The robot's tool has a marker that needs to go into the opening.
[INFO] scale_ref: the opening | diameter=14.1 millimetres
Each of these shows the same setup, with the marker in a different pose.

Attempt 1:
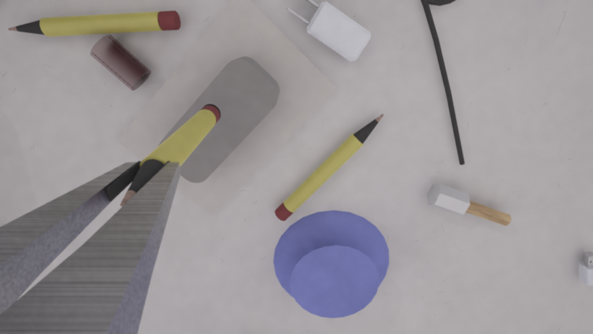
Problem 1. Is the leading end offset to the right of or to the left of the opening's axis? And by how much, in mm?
4.0 mm right

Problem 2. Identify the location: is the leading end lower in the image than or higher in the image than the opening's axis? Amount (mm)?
3.1 mm higher

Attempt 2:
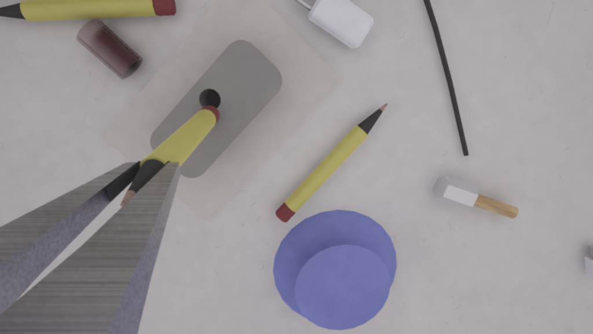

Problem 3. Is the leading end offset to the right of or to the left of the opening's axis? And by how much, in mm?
0.1 mm right

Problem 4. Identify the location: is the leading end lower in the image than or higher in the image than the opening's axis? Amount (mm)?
9.6 mm lower

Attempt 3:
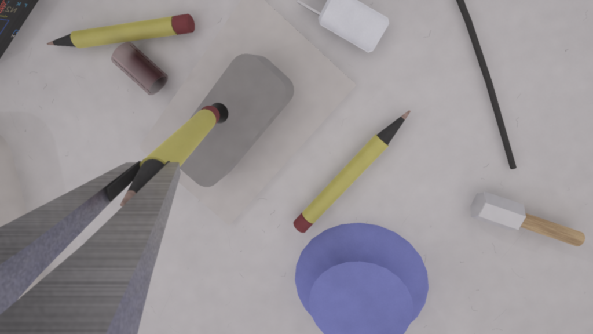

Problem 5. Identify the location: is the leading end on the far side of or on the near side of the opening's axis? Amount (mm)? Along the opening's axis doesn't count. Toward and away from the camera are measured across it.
2.1 mm to the far side

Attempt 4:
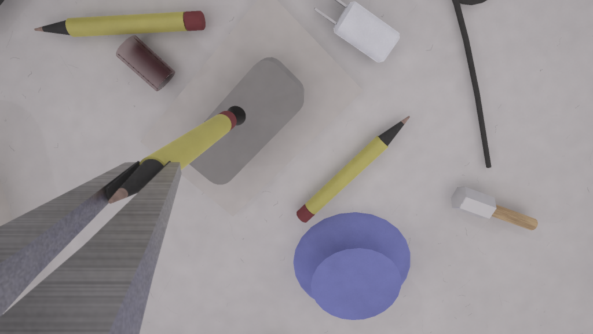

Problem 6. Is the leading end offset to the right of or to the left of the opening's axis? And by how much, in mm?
2.7 mm left

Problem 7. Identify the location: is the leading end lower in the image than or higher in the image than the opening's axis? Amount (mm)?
0.7 mm higher

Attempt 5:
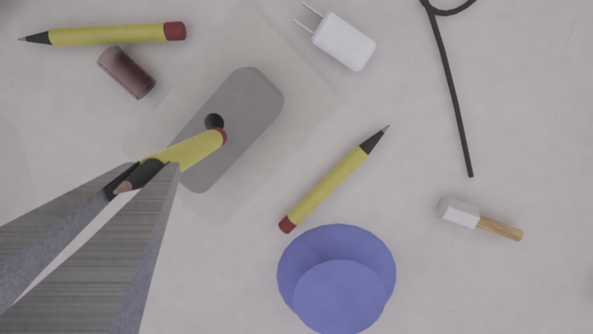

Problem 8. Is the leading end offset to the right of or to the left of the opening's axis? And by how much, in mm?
5.5 mm right

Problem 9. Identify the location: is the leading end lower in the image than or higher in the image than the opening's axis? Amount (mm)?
6.7 mm lower

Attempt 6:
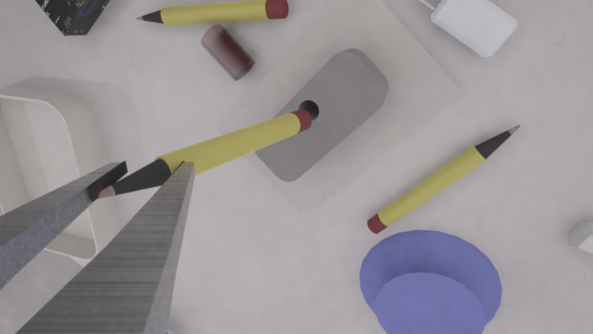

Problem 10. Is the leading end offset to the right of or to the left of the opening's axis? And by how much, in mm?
2.3 mm right

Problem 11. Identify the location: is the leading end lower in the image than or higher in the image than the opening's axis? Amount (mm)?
0.8 mm lower

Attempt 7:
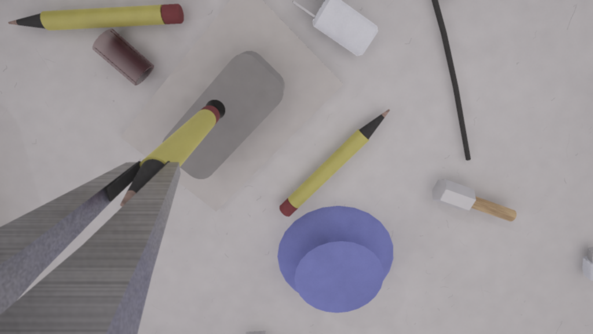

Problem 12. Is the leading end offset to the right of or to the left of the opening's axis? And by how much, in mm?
0.0 mm

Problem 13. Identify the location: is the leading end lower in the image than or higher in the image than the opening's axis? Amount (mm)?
0.0 mm

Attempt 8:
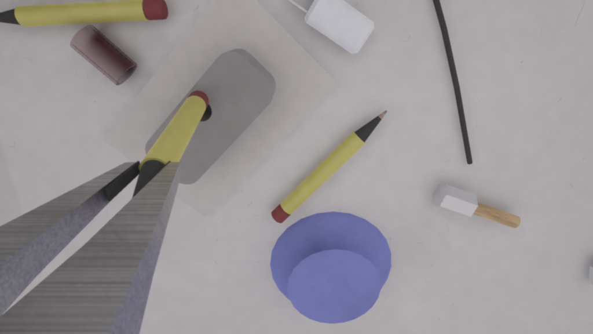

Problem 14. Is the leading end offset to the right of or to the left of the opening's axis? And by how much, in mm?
0.3 mm left

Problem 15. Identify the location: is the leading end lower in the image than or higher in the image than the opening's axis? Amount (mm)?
7.5 mm higher
